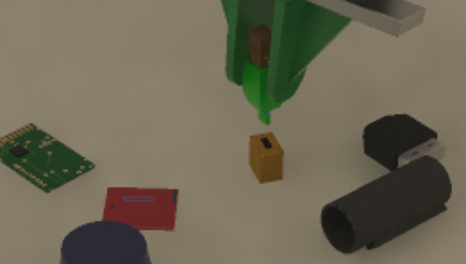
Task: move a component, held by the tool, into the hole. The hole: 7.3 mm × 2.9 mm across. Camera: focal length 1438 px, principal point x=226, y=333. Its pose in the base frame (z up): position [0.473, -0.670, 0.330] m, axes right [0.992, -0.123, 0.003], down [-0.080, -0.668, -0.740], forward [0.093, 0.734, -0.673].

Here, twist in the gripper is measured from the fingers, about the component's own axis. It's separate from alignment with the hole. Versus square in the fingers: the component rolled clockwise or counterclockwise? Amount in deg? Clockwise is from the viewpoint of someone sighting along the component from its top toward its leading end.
Can't tell exactly from this view: somewhere between 40.0° clockwise and 3.0° counterclockwise. I'd look again from closer, or from another side.
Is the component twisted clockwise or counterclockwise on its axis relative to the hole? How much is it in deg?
Unclear from this view: probably between 3.0° counterclockwise and 47.0° counterclockwise. I'd look again from closer, or from another side.
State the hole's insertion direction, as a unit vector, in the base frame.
[0.00, 0.00, -1.00]
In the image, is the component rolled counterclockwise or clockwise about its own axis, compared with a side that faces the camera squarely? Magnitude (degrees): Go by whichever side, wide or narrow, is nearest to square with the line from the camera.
Hard to tell from this view: somewhere between 1.0° clockwise and 42.0° counterclockwise. I'd look again from closer, or from another side.
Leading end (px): x=264, y=121
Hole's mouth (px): x=266, y=143
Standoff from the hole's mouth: 8.9 mm
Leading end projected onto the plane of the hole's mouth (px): x=263, y=140
